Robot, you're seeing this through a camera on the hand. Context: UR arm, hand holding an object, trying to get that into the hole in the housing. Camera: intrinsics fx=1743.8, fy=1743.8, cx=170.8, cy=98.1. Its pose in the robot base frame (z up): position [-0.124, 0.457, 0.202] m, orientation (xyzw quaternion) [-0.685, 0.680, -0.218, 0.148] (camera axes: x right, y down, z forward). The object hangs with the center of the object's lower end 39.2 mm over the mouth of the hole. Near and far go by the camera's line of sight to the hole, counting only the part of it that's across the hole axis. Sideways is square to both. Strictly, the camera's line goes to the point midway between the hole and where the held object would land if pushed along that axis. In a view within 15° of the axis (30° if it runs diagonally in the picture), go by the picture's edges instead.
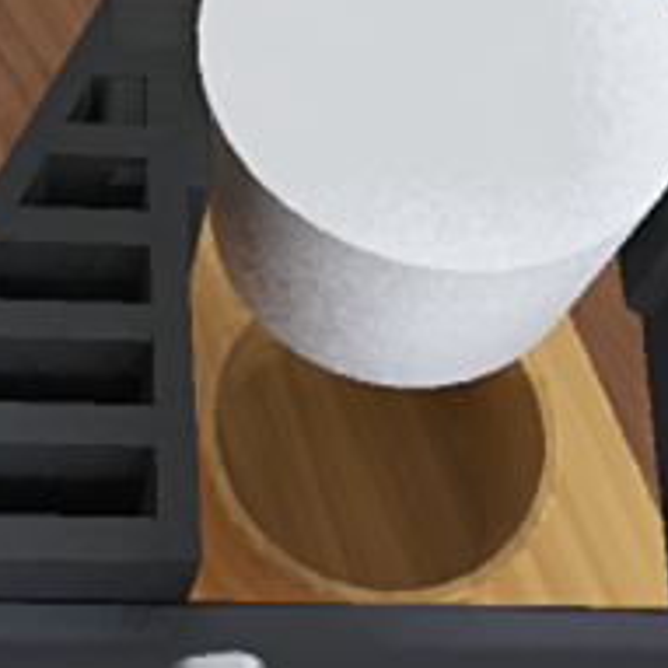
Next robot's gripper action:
Tilt the object's tail end 4 degrees to the right, pivoting on its lower end. Move the object 7.1 mm to the right. Then push it straight in.

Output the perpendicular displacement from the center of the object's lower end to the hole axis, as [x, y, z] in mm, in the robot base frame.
[-3.2, -6.4, 0.0]

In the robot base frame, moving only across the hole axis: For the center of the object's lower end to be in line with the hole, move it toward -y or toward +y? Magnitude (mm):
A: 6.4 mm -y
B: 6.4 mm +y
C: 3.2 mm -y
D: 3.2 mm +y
A

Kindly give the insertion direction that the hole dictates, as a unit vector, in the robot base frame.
[0.00, 0.00, -1.00]

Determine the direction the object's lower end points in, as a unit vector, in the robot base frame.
[-0.03, -0.06, -1.00]

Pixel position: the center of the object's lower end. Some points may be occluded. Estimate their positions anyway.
(397, 209)

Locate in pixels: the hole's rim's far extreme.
(448, 291)

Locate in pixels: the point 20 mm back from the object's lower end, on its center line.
(441, 68)

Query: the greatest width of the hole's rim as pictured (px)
342 px

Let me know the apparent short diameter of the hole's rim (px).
308 px

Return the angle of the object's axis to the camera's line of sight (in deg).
30 degrees

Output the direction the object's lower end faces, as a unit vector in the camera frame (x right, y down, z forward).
[-0.04, 0.53, 0.85]

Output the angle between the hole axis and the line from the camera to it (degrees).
23 degrees

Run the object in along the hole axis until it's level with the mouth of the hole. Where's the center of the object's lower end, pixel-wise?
(312, 390)

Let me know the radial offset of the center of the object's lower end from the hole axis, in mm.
7.1 mm
